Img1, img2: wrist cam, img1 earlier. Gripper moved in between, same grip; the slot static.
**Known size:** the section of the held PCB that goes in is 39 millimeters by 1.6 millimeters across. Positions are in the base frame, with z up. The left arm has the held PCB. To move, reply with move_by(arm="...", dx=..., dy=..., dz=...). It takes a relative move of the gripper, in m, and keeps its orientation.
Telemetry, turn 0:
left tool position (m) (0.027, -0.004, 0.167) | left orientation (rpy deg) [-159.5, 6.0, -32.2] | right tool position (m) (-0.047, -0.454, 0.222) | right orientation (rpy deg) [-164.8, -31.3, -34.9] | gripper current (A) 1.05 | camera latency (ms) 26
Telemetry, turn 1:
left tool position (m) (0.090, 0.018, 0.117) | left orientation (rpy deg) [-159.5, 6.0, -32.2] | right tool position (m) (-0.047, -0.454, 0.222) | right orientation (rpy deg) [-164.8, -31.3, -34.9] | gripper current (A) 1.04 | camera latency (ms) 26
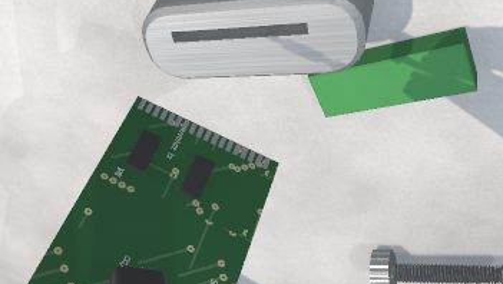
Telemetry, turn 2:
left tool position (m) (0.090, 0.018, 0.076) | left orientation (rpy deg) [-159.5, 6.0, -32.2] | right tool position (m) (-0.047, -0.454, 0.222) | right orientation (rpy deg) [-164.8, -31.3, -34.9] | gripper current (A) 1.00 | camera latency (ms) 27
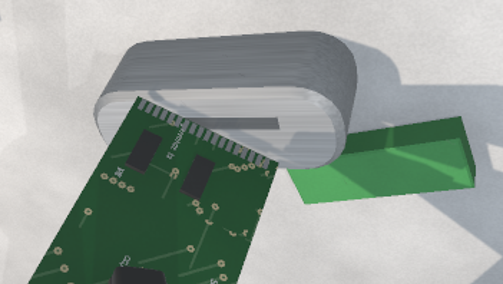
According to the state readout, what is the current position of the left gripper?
(0.090, 0.018, 0.076)

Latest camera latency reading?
27 ms

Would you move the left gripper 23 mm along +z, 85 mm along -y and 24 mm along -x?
move_by(arm="left", dx=-0.024, dy=-0.085, dz=0.023)
